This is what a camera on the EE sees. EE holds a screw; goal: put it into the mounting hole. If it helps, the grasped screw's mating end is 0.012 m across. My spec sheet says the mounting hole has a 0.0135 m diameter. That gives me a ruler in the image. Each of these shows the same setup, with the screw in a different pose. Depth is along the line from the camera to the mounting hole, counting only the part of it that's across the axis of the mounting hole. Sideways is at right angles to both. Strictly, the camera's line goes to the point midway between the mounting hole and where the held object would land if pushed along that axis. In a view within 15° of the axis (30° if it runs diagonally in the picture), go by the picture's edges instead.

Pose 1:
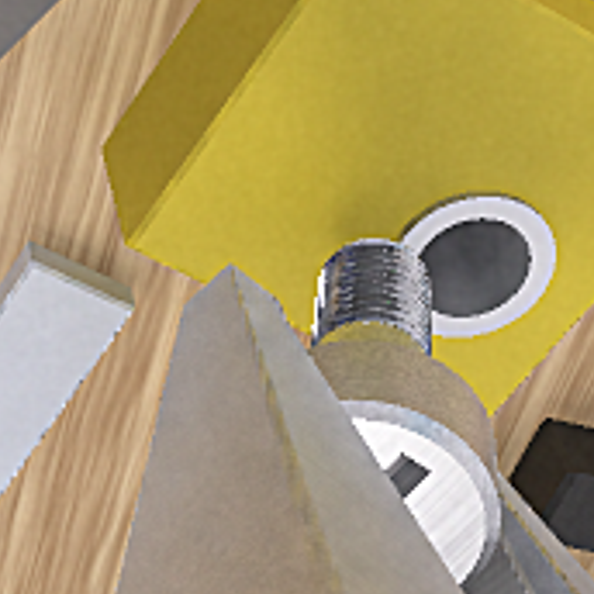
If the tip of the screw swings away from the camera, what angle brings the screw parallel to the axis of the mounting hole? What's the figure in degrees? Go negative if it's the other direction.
-12
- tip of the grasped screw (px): [374, 282]
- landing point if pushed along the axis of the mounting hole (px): [359, 252]
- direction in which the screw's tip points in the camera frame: [0.29, -0.43, 0.85]

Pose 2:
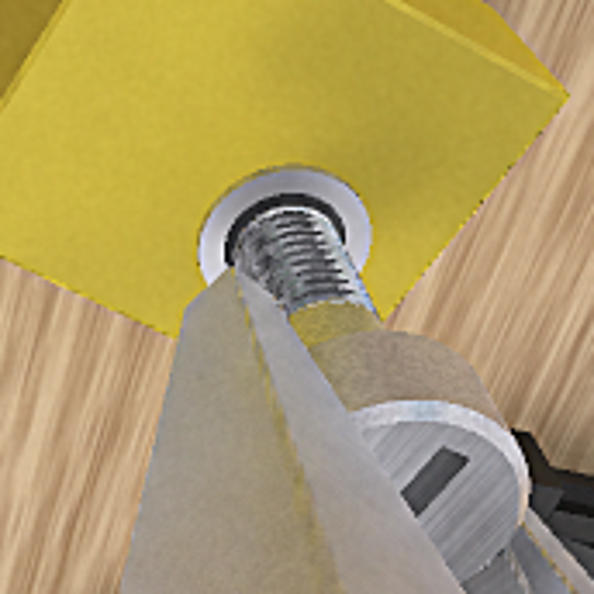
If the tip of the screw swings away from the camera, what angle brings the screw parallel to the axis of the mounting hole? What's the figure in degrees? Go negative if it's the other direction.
0
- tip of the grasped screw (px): [286, 249]
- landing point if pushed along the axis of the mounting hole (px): [284, 246]
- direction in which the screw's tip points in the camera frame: [0.00, -0.51, 0.86]

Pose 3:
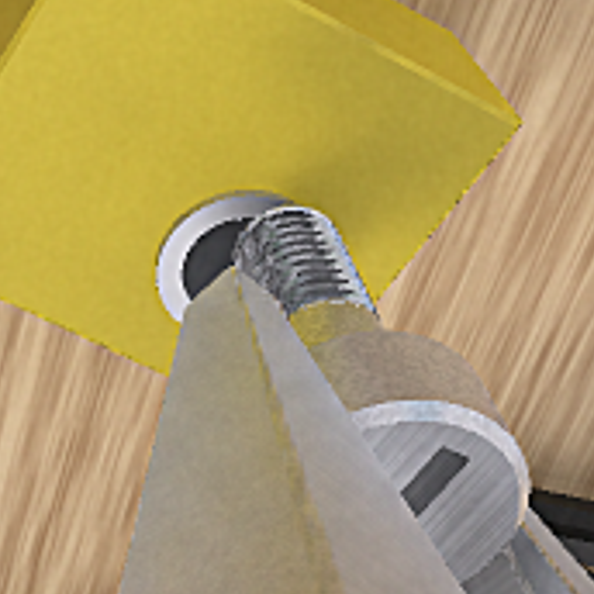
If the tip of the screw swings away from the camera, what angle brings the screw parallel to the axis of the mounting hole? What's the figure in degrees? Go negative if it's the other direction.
0
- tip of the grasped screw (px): [286, 249]
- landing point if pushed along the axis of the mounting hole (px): [284, 246]
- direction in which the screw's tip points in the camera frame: [0.00, -0.51, 0.86]

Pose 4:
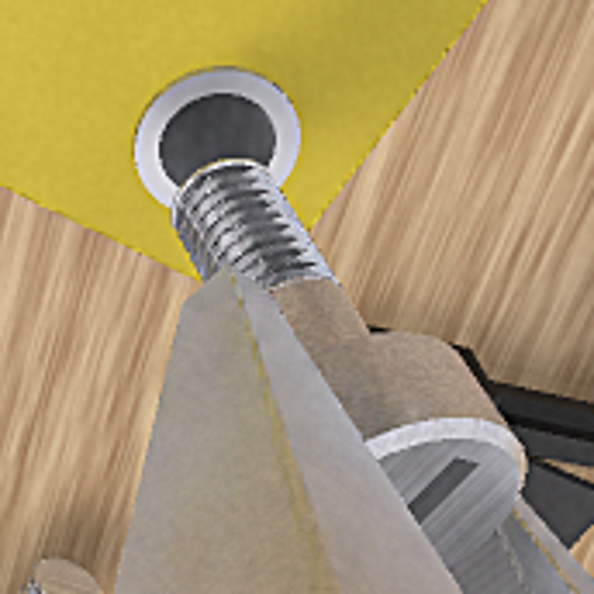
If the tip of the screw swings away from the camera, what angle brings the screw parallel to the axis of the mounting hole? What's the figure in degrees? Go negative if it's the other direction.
14
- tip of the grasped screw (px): [220, 199]
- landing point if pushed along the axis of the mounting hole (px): [200, 144]
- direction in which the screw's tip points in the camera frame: [-0.21, -0.64, 0.74]

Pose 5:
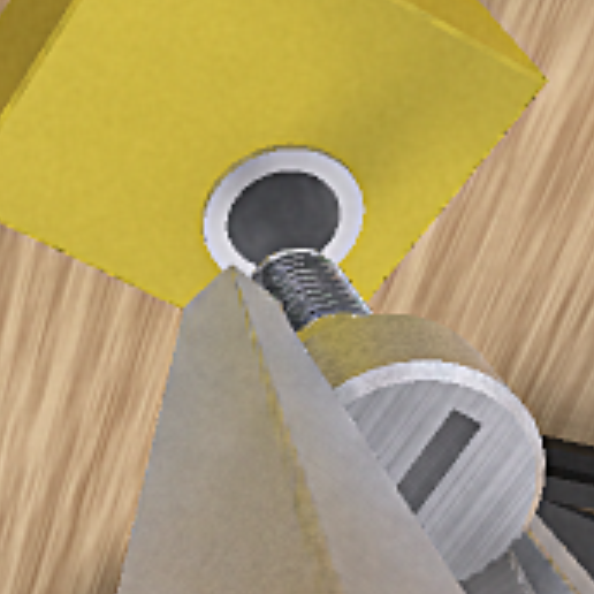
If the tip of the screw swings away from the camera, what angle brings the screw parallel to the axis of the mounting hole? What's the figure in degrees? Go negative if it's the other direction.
-10
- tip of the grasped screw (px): [294, 295]
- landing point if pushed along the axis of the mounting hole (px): [269, 234]
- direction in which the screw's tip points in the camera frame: [0.01, -0.33, 0.94]

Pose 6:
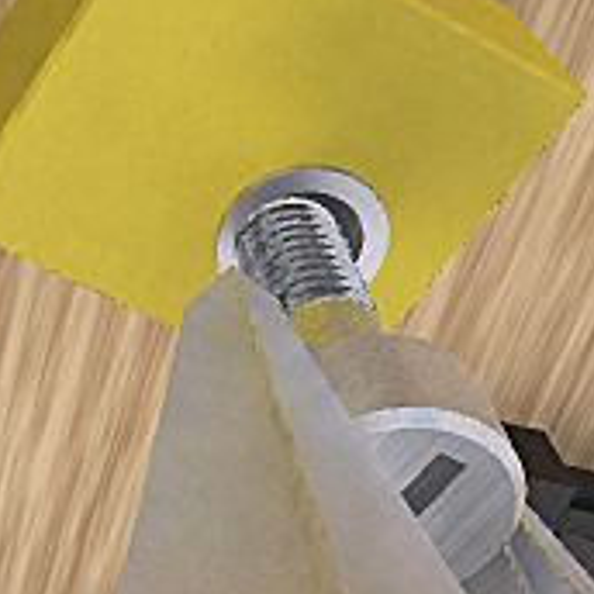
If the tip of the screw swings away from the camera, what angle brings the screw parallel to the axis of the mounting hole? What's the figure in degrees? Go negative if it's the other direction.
2
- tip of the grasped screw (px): [285, 240]
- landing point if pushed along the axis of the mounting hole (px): [282, 233]
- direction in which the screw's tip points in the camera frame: [0.00, -0.54, 0.84]
